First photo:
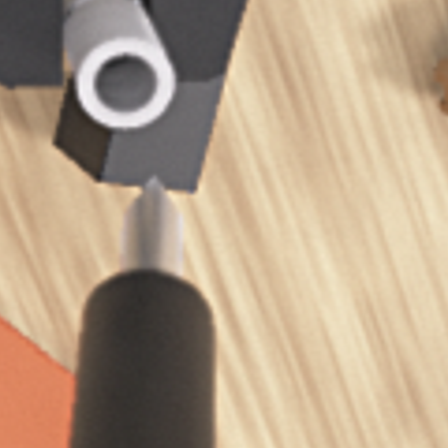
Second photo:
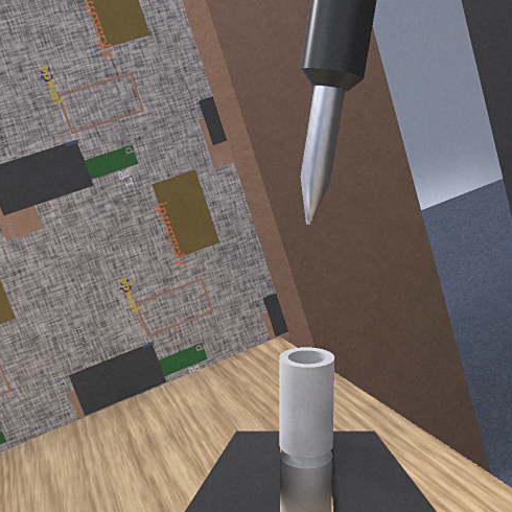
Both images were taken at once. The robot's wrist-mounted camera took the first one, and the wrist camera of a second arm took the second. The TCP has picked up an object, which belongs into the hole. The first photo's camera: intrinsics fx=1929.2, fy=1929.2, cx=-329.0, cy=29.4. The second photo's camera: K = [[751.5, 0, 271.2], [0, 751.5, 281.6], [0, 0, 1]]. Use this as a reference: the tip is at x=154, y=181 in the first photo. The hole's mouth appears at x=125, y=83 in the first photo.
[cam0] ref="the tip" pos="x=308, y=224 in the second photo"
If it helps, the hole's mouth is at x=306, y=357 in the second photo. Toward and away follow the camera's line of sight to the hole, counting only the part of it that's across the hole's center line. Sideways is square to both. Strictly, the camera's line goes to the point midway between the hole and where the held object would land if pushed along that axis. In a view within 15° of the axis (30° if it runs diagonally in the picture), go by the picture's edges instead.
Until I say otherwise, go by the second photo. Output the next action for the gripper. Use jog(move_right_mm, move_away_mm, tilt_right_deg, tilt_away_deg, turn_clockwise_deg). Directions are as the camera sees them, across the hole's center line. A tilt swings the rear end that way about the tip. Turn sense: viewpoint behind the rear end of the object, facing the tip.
jog(-0.1, -1.6, -8, -7, 0)
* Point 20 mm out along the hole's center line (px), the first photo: x=156, y=161
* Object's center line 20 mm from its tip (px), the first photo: x=148, y=312
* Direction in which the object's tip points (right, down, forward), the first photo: [0.24, -0.40, 0.89]
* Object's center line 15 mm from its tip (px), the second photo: x=324, y=121
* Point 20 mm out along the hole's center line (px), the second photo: x=307, y=228
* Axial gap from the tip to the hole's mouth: 20.3 mm
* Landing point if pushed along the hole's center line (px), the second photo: x=307, y=353
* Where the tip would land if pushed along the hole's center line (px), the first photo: x=124, y=100

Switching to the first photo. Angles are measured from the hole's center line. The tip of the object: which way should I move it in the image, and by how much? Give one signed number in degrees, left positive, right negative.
10°

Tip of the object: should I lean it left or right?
Left.

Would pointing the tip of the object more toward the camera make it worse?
Yes

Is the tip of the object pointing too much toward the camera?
Yes
